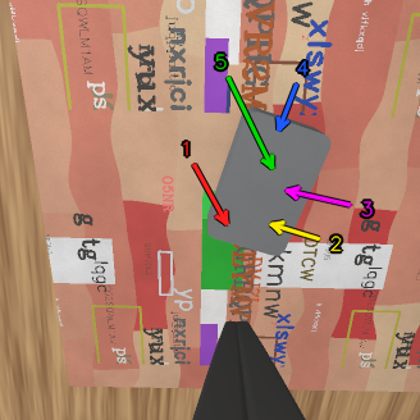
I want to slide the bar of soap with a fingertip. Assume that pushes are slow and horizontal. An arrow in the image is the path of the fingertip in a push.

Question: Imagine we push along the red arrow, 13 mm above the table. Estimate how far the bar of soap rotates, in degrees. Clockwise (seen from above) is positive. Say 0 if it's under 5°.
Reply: -21
